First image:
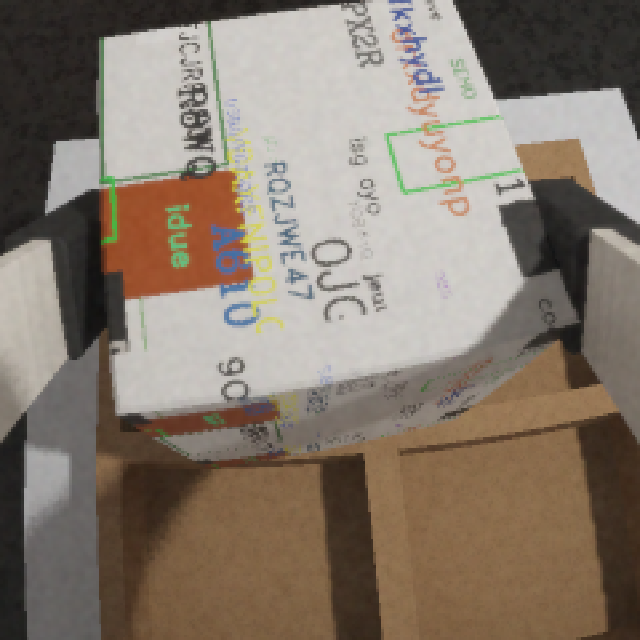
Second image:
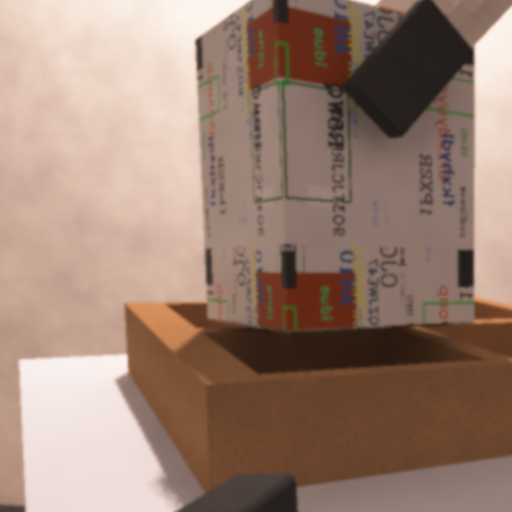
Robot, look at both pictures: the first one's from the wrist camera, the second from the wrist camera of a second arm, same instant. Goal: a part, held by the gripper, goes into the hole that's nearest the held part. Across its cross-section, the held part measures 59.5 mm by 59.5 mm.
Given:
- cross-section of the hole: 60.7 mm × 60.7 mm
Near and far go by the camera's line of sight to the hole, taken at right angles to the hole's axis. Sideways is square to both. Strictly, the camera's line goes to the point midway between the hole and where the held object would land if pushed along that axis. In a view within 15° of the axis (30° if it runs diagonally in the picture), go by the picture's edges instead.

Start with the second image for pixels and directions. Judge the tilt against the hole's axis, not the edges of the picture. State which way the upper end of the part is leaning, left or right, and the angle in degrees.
Left, 1.7 degrees
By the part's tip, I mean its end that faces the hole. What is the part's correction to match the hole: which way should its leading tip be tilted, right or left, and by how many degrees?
Left, 1.7 degrees
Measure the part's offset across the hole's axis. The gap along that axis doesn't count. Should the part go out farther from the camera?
No
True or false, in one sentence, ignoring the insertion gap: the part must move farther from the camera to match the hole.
False, it must not move farther from the camera.
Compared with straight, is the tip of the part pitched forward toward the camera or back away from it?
The tip is pitched forward toward the camera.
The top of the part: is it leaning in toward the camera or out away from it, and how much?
Out away from the camera, 4.5 degrees
